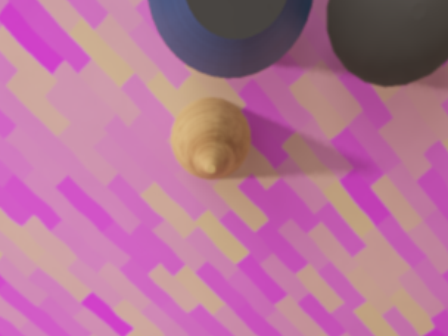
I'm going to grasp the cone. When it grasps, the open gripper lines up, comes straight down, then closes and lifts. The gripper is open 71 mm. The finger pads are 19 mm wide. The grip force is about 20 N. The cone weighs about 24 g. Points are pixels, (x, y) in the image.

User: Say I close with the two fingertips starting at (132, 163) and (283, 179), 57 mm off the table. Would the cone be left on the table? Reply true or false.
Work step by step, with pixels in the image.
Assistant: Way in: clear.
The fingers overlap it by 16 mm from their tips.
Width at the pads: 12 mm
Once gripped, the pads press on it about 15° from head-on.
Weight: about 24 g
Center of mass: (211, 146), 0 mm horizontally from the middle of where it's gripped
The pads can hold that.
Answer: false
